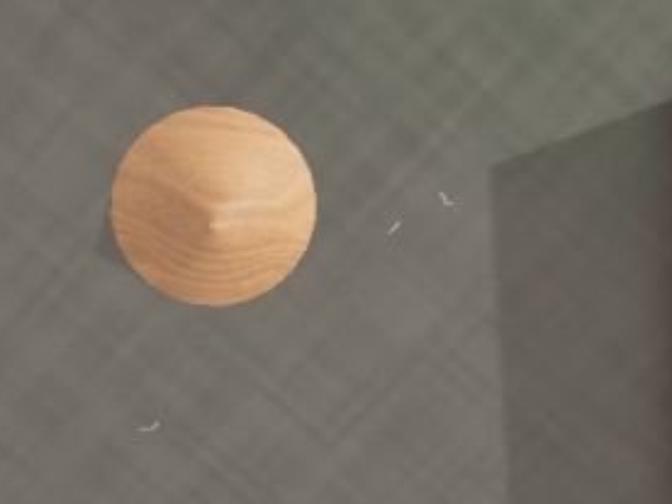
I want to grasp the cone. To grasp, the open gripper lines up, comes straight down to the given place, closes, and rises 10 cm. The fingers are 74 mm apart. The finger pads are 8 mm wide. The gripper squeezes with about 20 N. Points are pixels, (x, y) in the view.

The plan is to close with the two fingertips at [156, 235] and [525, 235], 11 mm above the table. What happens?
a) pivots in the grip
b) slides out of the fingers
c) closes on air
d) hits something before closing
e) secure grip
b
